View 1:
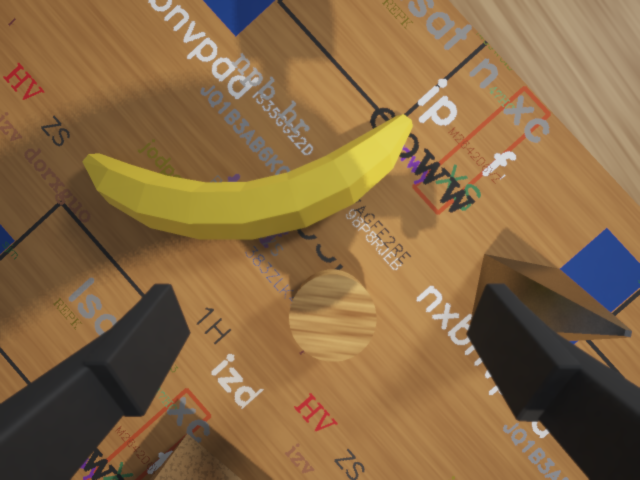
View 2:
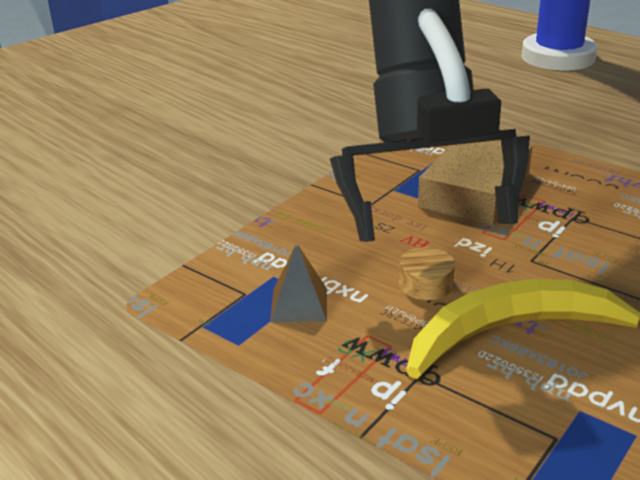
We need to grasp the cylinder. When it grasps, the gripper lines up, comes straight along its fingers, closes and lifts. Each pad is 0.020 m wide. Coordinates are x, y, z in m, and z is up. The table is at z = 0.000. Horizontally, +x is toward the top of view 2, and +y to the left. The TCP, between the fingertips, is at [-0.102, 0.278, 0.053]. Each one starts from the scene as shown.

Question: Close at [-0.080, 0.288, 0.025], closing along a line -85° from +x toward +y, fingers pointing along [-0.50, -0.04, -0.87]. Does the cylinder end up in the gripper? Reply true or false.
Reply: false

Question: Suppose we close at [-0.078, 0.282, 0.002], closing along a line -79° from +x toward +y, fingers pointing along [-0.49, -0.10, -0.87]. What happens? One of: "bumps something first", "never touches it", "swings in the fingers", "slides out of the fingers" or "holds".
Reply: bumps something first

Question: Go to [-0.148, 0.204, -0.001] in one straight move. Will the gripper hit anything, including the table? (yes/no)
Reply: yes

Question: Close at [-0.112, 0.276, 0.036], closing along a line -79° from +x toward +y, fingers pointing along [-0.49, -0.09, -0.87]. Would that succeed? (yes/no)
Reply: no

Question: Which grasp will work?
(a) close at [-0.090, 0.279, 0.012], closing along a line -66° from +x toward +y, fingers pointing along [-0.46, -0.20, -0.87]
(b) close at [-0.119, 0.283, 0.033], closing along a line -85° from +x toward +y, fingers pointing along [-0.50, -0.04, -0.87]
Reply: (a)

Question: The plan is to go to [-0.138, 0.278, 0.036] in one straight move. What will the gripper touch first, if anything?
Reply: Nothing

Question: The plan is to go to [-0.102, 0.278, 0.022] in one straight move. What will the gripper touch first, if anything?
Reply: Nothing

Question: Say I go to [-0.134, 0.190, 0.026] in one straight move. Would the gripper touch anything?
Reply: Yes.

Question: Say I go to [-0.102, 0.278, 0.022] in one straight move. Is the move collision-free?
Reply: Yes
